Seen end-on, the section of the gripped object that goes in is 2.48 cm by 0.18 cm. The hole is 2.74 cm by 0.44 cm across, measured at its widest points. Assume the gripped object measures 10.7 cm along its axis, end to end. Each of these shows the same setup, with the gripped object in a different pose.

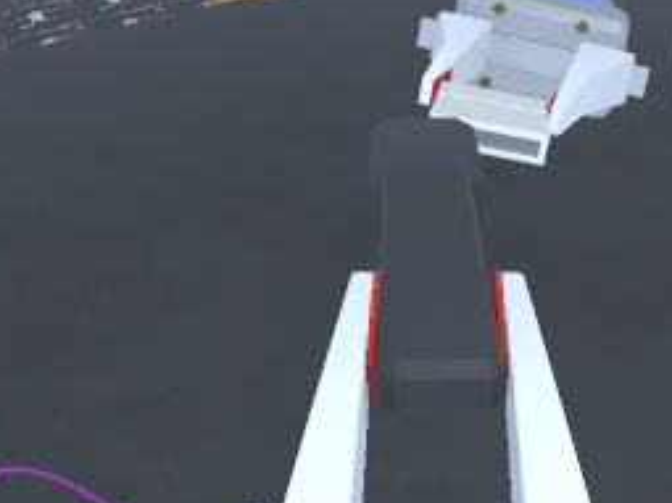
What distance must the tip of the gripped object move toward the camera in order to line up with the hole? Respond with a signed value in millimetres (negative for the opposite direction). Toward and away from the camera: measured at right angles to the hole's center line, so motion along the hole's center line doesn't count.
-2
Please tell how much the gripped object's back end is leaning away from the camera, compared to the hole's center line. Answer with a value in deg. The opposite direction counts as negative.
5
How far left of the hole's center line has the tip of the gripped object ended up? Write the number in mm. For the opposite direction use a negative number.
17
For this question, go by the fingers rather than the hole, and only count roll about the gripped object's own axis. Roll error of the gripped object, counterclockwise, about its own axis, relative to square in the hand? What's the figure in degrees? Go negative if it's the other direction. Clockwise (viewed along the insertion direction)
0
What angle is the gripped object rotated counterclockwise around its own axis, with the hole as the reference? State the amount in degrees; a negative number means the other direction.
10
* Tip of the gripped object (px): (421, 119)
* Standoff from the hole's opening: 3 mm

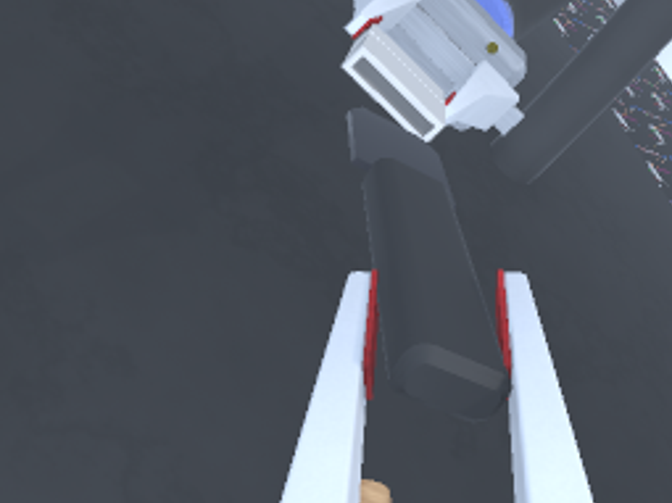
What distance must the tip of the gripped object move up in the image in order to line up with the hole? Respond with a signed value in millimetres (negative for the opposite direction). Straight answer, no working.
3
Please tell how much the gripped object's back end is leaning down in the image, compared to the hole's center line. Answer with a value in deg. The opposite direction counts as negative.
5
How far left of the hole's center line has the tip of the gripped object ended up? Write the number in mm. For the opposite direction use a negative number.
0
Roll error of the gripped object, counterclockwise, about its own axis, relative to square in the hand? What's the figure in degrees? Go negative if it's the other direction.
-31
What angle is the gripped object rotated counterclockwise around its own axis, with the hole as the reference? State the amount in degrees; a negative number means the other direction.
14
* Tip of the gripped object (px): (390, 123)
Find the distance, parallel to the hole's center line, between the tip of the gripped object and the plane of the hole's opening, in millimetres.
Hard to tell when looking along the axis: roughly 7 to 32 mm. A look from the side would settle it.

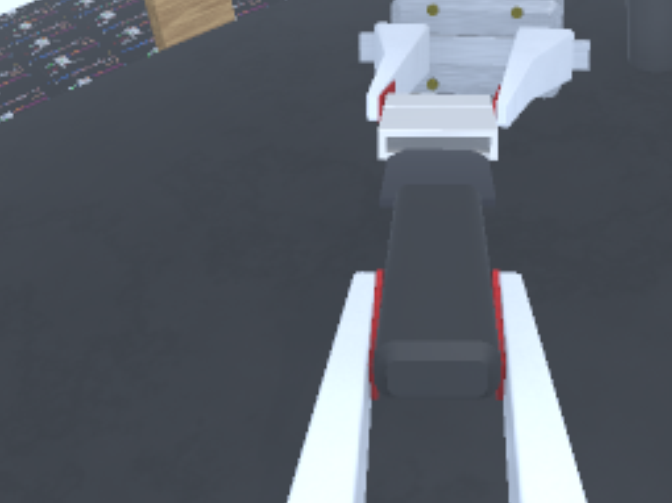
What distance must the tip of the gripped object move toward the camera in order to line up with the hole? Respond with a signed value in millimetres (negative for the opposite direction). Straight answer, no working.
0
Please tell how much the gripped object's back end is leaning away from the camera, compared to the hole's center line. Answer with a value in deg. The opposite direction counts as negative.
0
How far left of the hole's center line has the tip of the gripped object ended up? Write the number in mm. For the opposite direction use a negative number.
0
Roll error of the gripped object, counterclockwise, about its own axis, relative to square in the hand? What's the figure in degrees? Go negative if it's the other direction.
0
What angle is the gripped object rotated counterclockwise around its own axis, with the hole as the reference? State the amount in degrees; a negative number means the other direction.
0
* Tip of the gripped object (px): (438, 151)
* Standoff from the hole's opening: 5 mm
